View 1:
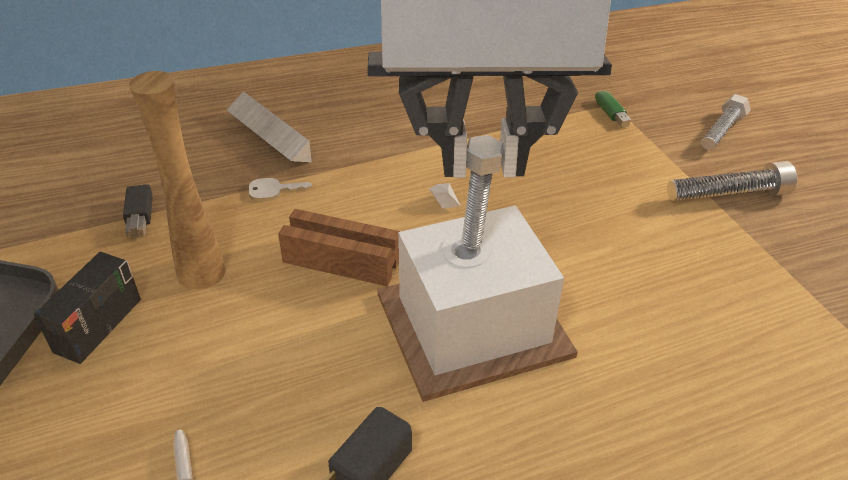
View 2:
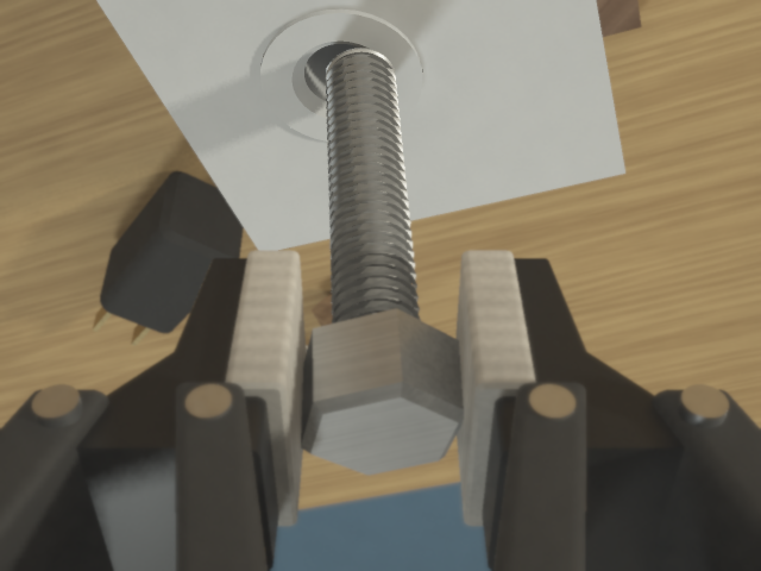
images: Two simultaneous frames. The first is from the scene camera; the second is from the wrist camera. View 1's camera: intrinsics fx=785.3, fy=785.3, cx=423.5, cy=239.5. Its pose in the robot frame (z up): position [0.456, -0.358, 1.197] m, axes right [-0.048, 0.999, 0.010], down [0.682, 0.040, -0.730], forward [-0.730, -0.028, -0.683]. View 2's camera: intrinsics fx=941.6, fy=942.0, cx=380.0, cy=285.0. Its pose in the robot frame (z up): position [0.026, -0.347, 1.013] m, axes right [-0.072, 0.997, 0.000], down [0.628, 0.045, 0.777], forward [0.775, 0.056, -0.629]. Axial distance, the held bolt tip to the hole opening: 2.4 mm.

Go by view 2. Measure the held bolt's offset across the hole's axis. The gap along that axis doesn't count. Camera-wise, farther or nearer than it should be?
Nearer
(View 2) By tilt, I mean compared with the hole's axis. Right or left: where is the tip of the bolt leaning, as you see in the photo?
left
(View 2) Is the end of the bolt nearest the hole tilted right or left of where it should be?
left
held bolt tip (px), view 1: (471, 242)
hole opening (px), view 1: (466, 249)
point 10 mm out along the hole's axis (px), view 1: (466, 236)
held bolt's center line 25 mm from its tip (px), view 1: (476, 209)
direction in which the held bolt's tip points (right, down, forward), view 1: [-0.06, 0.73, 0.68]
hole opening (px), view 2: (341, 82)
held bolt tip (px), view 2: (360, 75)
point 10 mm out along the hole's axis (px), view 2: (340, 121)
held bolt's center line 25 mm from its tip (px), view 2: (367, 181)
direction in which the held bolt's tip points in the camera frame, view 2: [-0.05, -0.78, 0.63]
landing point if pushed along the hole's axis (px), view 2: (360, 66)
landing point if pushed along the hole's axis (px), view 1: (471, 245)
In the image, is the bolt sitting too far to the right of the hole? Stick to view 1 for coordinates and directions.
Yes
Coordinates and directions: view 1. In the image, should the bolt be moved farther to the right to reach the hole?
No
